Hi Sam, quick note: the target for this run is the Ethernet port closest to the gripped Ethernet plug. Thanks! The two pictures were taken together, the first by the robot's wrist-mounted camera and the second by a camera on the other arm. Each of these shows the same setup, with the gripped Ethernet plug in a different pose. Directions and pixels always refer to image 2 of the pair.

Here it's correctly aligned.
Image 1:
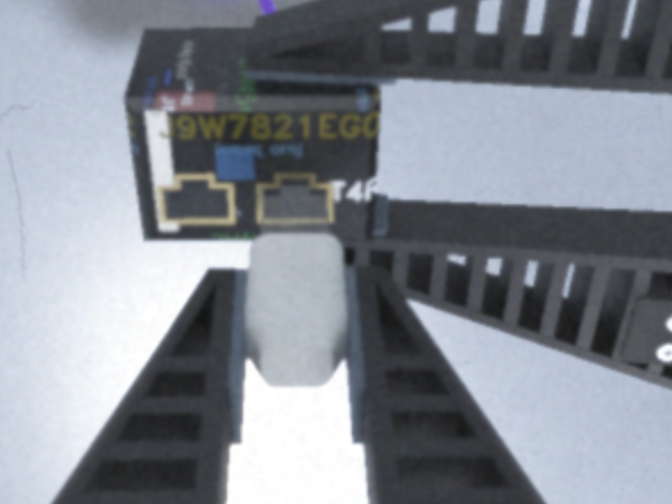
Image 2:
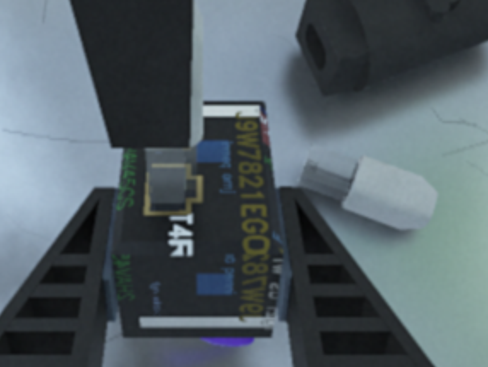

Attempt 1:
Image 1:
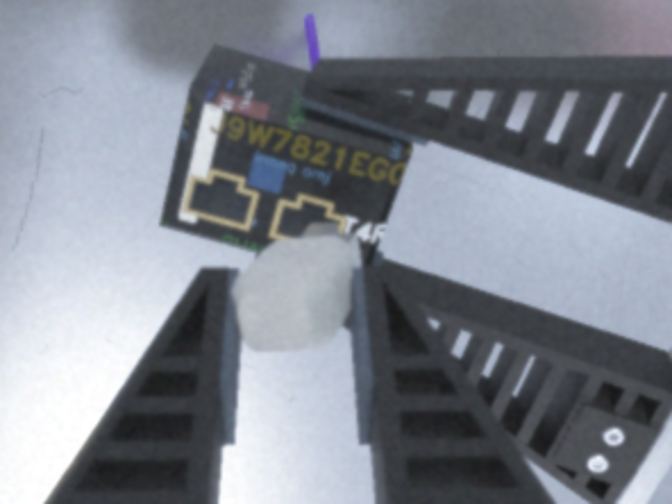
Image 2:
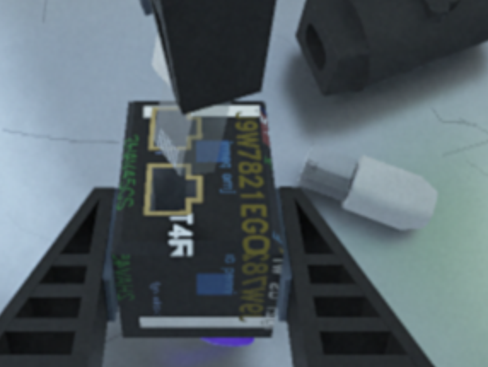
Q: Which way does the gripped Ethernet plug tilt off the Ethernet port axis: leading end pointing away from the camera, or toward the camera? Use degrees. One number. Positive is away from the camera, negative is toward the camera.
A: -11
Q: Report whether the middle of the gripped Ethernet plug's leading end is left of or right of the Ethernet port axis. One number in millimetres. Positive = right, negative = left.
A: 3
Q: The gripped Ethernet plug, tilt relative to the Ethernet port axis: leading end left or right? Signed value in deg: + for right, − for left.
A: -12
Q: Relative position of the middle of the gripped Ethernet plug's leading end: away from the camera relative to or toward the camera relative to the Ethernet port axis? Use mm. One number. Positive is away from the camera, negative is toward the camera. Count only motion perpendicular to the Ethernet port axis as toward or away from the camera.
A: -4
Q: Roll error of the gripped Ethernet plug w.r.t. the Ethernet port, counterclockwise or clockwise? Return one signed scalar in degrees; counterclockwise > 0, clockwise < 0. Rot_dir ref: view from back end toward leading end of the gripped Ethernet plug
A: 25
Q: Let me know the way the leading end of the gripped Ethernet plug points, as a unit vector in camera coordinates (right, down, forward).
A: [-0.19, 0.83, 0.52]

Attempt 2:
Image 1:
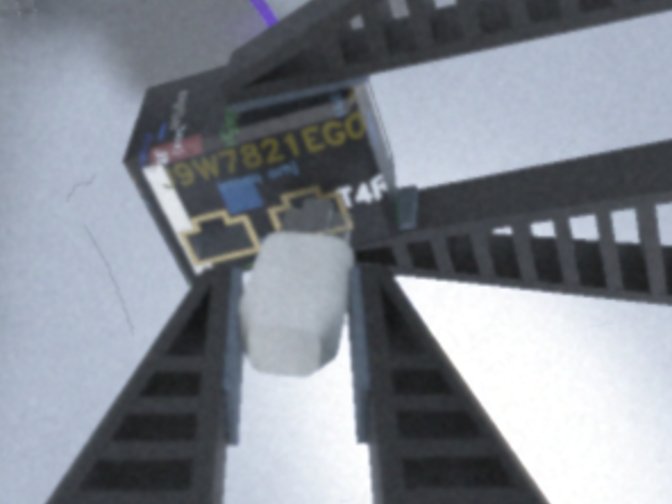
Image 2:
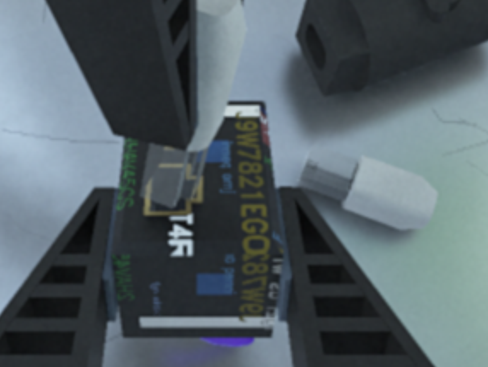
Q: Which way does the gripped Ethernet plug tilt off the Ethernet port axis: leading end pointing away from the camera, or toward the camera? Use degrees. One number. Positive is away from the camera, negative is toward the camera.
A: -3
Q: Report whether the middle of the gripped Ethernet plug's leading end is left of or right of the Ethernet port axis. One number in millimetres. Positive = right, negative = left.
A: 0
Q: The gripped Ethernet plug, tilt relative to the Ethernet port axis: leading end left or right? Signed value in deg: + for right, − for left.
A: -11
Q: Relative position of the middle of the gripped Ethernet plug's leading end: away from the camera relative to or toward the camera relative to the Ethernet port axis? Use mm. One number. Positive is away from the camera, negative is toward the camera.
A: -1
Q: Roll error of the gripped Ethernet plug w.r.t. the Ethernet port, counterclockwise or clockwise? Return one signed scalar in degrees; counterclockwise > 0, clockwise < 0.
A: -19
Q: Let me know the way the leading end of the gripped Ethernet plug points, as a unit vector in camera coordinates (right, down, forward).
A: [-0.18, 0.75, 0.64]

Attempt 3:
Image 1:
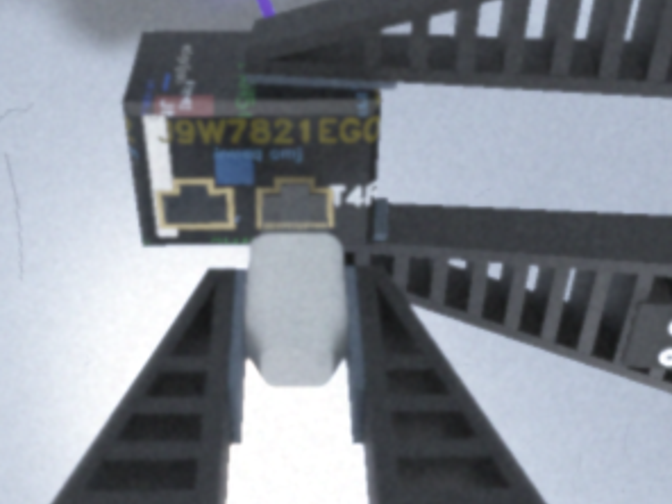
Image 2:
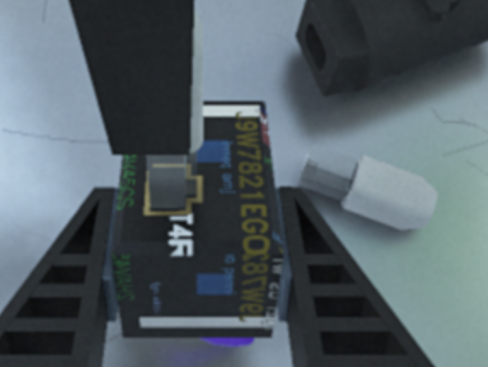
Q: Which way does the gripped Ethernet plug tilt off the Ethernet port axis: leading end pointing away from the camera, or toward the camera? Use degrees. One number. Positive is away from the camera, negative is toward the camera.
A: 0
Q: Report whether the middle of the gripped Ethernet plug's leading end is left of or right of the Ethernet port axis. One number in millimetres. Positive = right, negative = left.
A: 0
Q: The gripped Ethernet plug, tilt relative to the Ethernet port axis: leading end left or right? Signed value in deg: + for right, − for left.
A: 0
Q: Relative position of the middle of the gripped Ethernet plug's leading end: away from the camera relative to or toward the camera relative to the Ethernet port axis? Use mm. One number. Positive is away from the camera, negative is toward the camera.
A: 0
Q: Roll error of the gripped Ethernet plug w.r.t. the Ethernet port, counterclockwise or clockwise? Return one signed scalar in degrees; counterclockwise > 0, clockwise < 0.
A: 0
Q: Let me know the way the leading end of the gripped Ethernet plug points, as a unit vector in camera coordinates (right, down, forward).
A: [0.01, 0.72, 0.69]

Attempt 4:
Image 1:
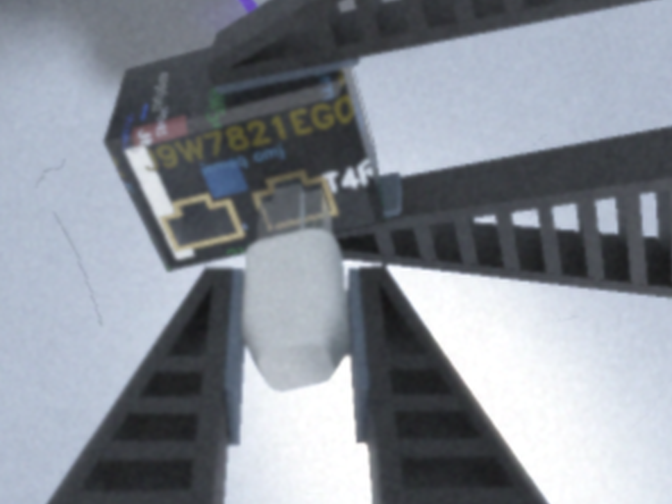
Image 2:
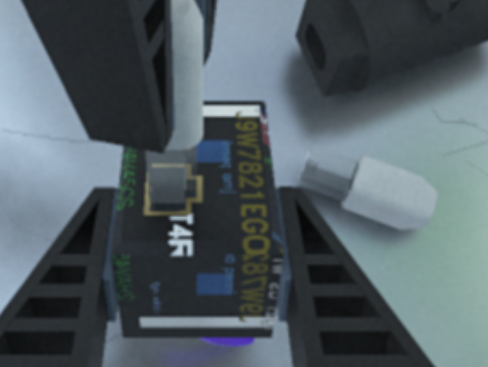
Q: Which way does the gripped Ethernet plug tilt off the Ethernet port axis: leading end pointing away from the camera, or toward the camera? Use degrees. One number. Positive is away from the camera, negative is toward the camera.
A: 0
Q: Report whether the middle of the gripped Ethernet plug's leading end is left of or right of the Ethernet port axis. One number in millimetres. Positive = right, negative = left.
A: 0
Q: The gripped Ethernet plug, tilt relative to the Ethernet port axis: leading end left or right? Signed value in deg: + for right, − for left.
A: 0
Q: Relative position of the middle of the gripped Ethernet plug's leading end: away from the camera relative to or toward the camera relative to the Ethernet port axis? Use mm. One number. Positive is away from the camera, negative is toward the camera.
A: 0
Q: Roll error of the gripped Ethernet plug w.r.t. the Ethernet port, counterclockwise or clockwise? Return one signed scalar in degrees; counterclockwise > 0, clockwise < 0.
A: 0
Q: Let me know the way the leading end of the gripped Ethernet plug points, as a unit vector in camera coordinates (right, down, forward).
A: [0.01, 0.72, 0.69]
